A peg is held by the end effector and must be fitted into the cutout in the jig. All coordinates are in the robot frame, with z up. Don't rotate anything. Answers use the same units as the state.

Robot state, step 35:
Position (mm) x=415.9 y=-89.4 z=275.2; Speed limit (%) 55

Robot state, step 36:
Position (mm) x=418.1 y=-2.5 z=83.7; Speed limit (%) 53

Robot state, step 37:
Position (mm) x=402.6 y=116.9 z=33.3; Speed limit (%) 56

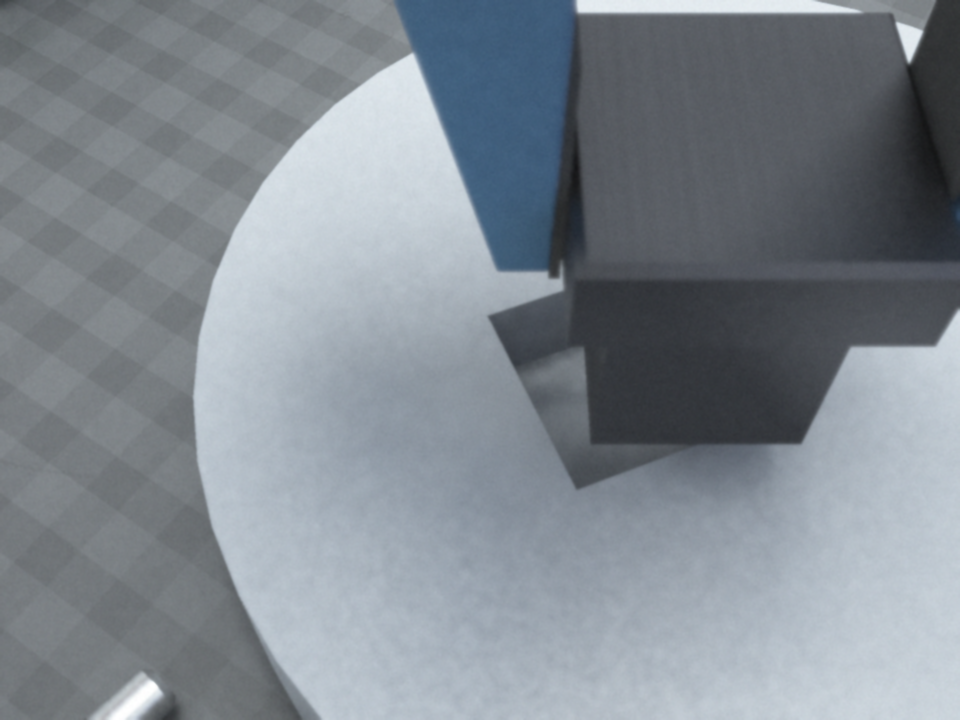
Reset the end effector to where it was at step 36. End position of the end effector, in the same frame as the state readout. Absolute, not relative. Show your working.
Now at x=402.6 y=116.9 z=33.3
Move by x=15.5 y=-119.4 z=50.4
x: 402.6 + 15.5 = 418.1
y: 116.9 - 119.4 = -2.5
z: 33.3 + 50.4 = 83.7
Final answer: x=418.1 y=-2.5 z=83.7
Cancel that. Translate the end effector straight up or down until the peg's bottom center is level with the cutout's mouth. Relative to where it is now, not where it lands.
x=0.0 y=0.0 z=-6.6
